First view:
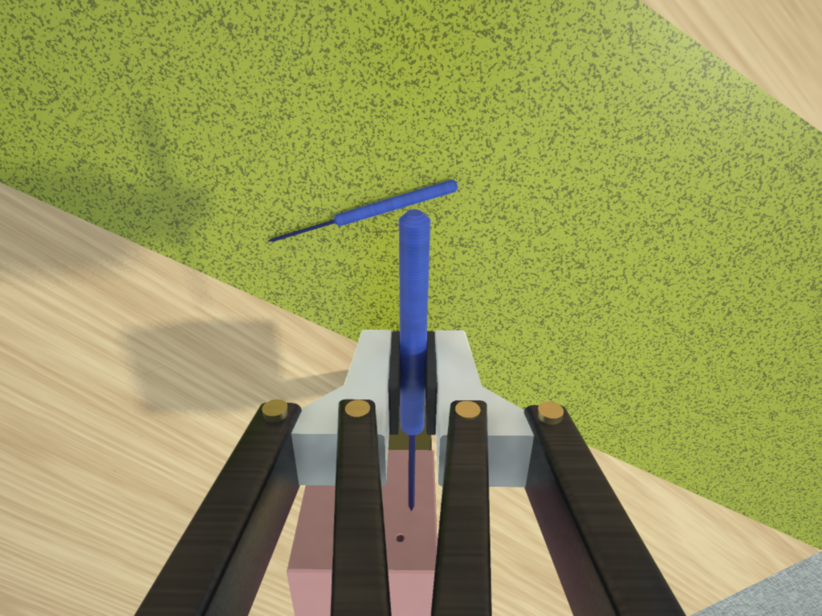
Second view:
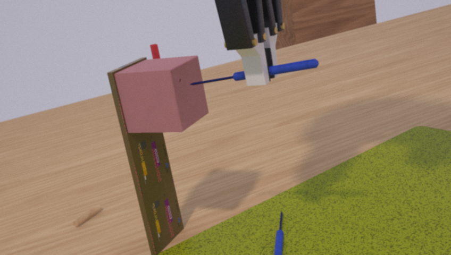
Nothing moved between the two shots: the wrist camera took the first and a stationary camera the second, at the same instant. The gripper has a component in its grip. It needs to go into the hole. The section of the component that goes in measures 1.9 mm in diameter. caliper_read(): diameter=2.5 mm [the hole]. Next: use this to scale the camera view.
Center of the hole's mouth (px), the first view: [400, 537]
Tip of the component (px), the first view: [411, 510]
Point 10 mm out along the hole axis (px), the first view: [400, 516]
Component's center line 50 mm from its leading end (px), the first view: [412, 391]
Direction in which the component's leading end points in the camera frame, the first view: [-0.01, 0.80, 0.60]
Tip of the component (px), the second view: [189, 84]
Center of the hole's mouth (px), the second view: [180, 80]
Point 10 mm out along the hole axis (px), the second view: [192, 79]
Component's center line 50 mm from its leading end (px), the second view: [251, 74]
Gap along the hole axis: 9 mm
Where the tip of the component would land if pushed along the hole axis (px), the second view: [178, 85]
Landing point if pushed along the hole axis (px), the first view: [411, 530]
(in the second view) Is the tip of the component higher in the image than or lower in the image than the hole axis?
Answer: Lower
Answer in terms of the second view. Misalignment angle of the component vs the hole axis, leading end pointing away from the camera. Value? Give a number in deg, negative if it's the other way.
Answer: 2
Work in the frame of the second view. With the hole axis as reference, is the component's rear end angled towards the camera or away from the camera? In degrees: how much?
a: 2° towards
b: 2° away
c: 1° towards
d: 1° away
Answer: a
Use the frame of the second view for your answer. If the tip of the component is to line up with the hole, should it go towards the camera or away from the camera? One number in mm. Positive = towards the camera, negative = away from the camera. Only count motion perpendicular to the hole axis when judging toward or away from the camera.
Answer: -3
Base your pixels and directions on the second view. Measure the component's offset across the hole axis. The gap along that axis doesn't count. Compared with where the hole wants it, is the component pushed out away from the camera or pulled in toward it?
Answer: Pulled in
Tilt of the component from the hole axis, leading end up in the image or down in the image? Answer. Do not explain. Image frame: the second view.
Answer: Down
